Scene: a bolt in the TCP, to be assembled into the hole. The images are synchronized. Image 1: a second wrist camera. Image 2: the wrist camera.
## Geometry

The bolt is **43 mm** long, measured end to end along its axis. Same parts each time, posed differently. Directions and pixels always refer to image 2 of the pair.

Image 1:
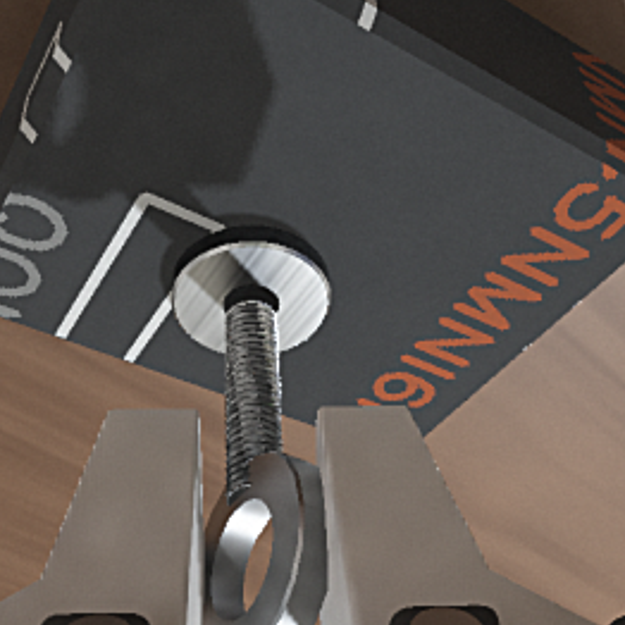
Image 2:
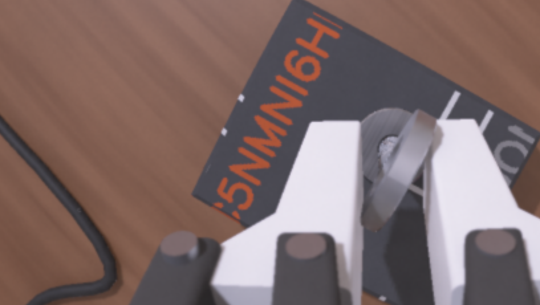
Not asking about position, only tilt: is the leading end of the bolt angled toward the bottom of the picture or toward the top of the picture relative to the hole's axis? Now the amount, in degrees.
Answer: down, 0.2°
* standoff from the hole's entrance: 0.0020 m

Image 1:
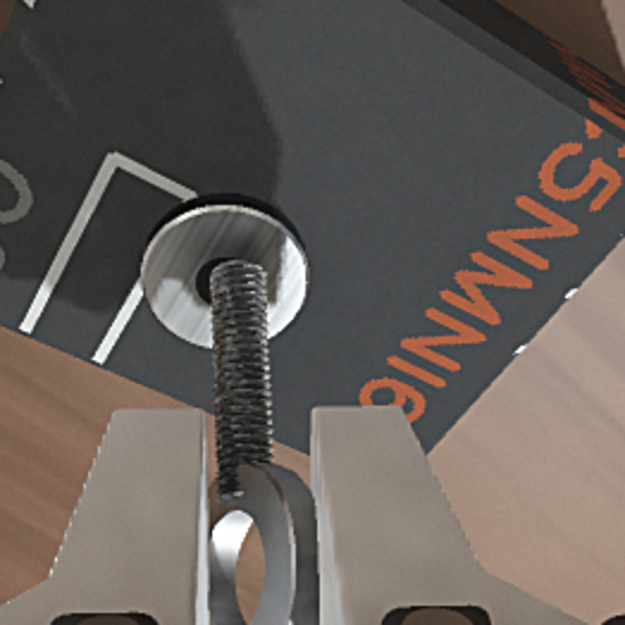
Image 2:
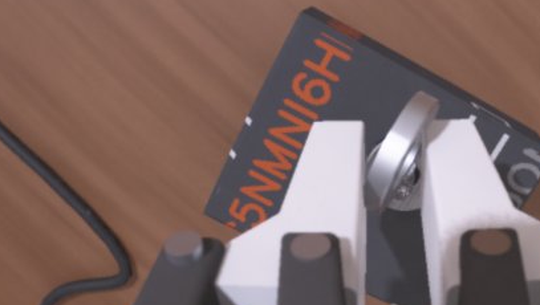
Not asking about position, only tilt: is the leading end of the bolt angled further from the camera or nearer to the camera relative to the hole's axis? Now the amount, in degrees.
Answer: further, 32.2°
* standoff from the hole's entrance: 0.0016 m

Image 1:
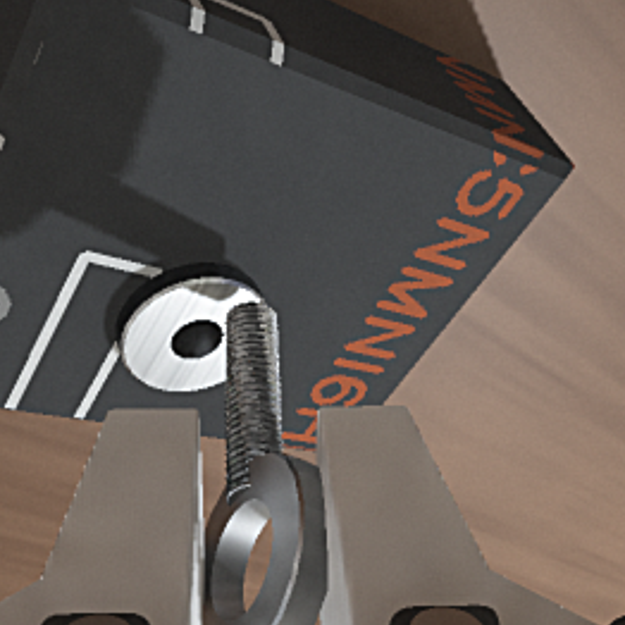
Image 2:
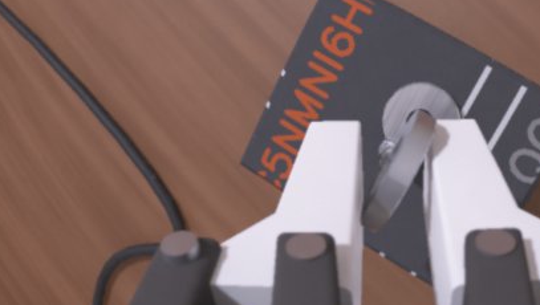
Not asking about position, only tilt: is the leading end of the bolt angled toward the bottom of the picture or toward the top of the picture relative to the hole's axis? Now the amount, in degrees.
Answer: down, 2.1°
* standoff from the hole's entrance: 0.0038 m

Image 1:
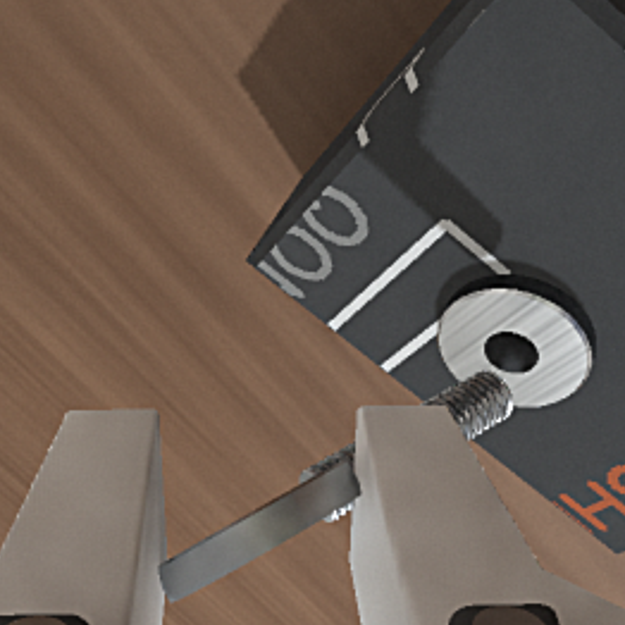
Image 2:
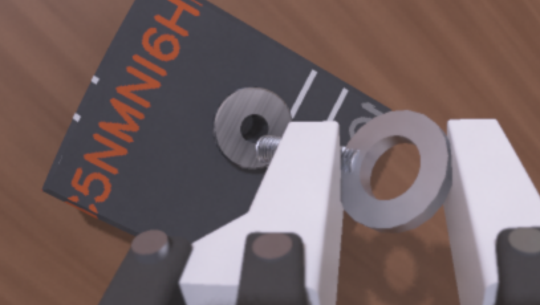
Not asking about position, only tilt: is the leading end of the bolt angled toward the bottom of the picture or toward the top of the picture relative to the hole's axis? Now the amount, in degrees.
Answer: up, 2.2°
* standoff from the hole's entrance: 0.0103 m

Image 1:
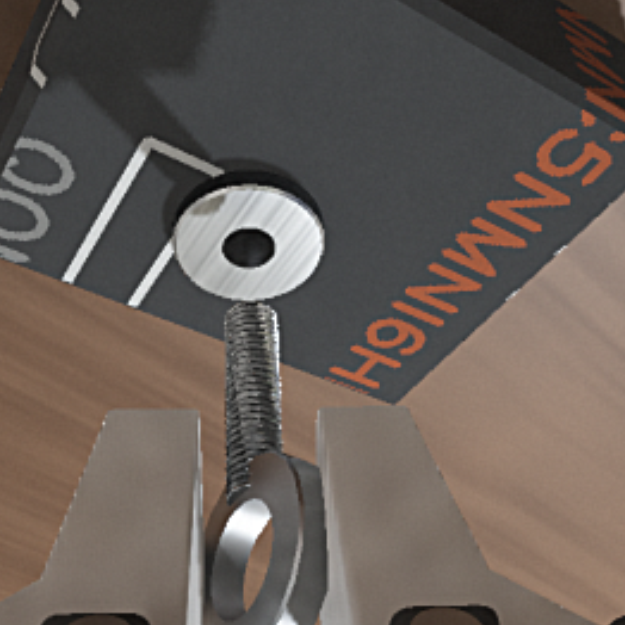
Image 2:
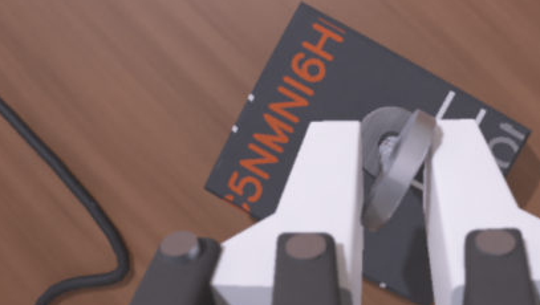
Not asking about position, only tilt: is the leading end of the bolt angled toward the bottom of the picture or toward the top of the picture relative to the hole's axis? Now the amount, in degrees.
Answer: 0.0°
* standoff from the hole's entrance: 0.0116 m
